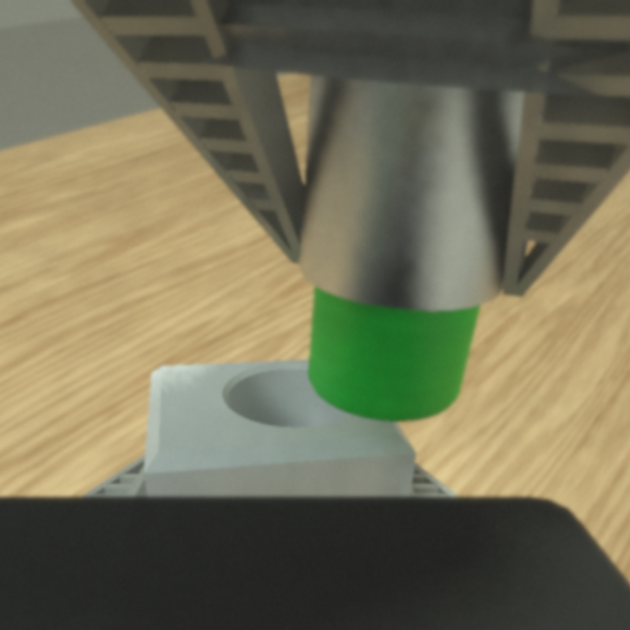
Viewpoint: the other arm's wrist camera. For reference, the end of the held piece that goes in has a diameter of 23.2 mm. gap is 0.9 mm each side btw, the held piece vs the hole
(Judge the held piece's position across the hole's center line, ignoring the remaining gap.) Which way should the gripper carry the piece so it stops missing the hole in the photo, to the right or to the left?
It should carry it to the left.
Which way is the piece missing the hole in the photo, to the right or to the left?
It's missing it to the right.
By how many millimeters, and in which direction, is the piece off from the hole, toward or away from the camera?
18.8 mm toward the camera
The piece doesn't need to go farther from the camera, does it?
Yes, it does.
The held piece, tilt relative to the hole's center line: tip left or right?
Left
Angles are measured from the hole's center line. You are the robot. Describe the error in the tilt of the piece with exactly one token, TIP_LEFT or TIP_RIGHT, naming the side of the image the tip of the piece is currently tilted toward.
TIP_LEFT
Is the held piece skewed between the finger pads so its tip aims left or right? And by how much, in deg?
Left, 2.4°
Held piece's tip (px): (382,384)
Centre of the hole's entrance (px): (293,391)
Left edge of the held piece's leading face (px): (311,378)
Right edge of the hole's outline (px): (358,395)
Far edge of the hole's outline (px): (298,364)
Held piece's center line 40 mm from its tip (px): (430,74)
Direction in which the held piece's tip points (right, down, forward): [-0.05, 0.81, 0.58]
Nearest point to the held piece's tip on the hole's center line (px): (294,334)
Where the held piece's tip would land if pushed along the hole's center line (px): (375,448)
